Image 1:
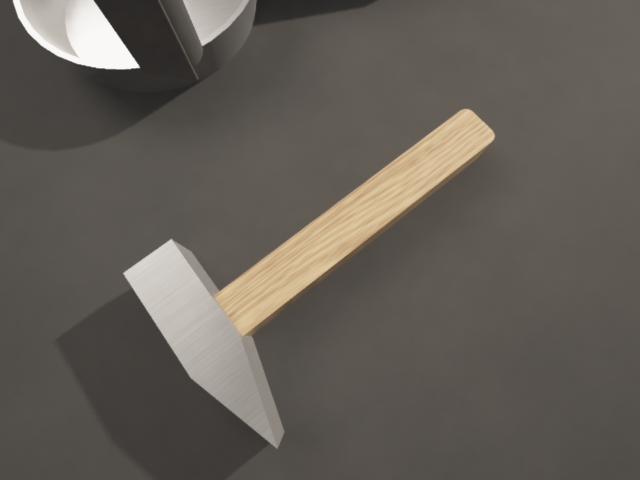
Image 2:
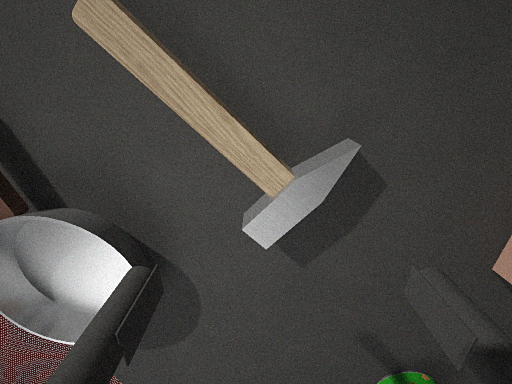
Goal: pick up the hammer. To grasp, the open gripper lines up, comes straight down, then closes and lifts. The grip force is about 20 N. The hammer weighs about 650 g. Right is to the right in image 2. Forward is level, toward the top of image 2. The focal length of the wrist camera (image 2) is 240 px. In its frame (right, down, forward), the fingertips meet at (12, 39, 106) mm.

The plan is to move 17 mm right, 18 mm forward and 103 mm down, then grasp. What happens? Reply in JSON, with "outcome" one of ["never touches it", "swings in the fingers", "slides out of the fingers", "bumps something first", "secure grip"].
{"outcome": "slides out of the fingers"}
